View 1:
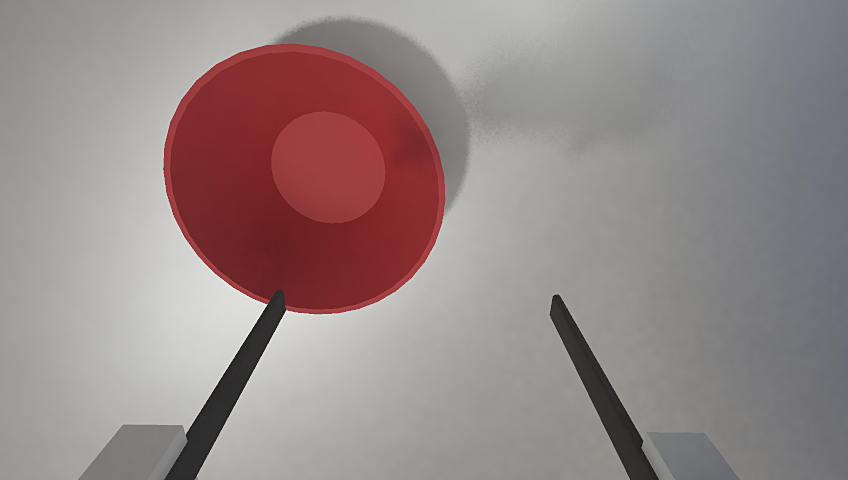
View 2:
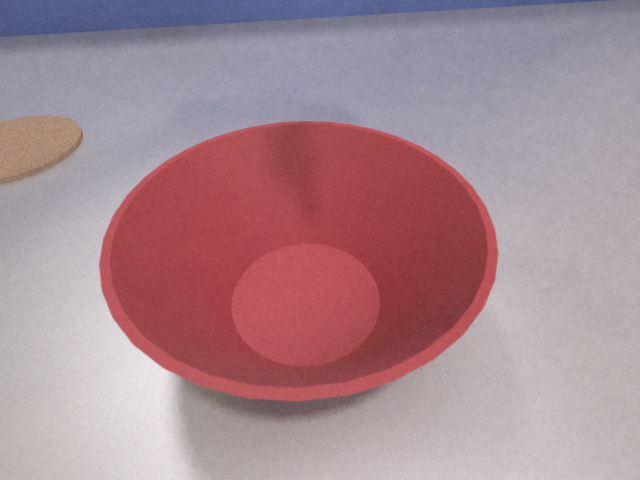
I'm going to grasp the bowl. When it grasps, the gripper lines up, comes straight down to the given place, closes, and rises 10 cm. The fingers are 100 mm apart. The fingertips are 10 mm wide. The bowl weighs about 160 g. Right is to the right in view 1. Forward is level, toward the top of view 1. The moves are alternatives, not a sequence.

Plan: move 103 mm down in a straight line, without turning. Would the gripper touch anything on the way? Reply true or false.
false

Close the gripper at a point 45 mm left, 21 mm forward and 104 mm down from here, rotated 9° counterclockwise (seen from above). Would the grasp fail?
Yes.

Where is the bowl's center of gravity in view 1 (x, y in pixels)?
[320, 179]

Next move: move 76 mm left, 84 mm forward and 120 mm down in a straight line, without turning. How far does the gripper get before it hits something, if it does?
About 112 mm

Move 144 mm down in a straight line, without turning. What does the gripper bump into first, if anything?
The bowl

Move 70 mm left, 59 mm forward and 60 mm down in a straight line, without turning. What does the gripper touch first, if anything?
Nothing

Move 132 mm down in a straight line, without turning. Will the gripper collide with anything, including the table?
No.
